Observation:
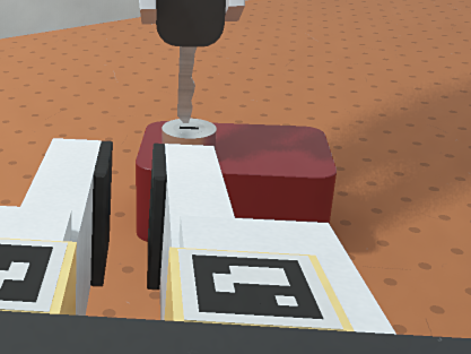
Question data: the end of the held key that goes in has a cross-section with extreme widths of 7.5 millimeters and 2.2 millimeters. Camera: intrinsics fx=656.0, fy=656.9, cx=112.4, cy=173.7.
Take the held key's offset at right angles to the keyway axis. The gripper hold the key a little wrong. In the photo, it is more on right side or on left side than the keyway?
Left side
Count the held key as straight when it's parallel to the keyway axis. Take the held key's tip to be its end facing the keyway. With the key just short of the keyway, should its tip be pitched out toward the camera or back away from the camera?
Back away from the camera
